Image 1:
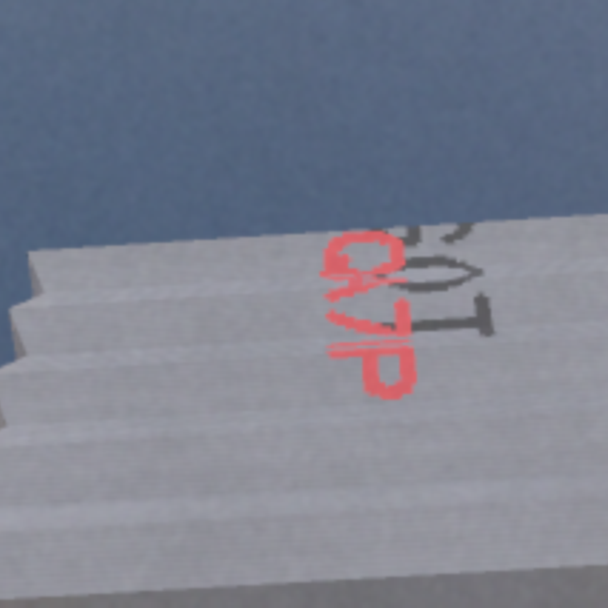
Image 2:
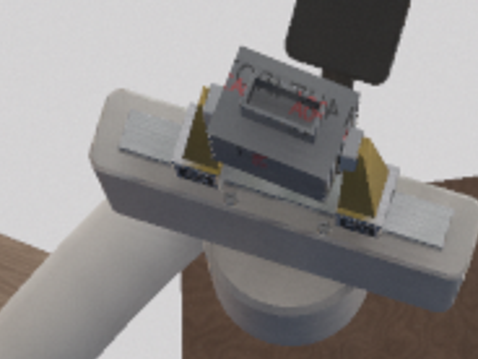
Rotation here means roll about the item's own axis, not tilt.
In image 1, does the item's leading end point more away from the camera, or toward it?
Away
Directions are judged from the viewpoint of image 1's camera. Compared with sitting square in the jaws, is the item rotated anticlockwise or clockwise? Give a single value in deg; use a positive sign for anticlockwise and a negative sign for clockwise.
4
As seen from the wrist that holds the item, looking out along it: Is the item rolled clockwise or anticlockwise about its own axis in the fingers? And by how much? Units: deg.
4° anticlockwise
